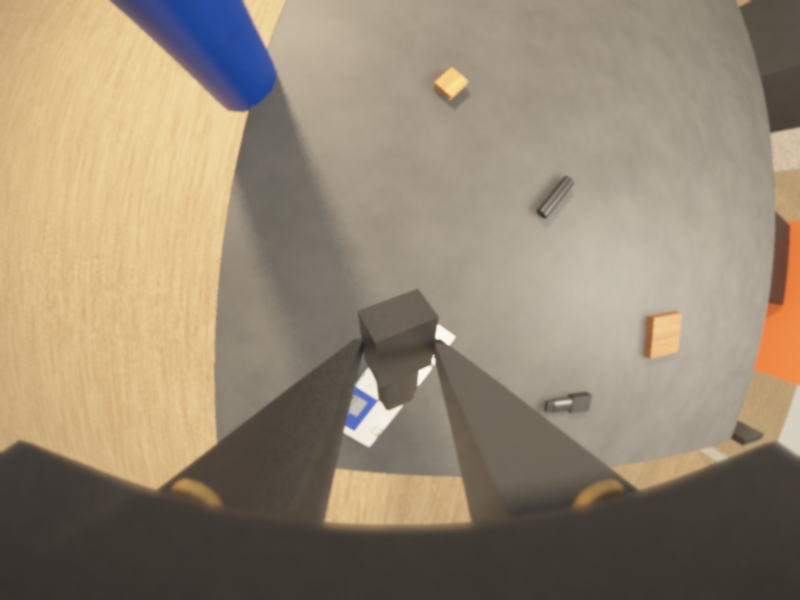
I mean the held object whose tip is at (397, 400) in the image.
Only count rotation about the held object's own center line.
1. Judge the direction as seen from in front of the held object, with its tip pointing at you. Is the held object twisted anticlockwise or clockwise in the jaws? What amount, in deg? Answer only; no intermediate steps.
Clockwise, 26.6°
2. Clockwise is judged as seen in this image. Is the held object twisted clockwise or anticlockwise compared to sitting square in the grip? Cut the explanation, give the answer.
Anticlockwise
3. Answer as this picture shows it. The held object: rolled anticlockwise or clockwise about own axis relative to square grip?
Anticlockwise
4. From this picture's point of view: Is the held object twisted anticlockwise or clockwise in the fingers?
Anticlockwise
